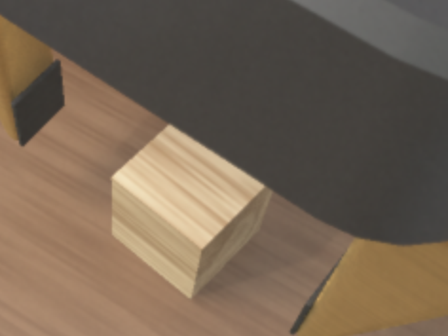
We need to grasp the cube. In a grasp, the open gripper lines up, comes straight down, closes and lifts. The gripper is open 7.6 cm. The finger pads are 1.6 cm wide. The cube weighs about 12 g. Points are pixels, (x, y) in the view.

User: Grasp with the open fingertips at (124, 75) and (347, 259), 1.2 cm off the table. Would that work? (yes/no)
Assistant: yes
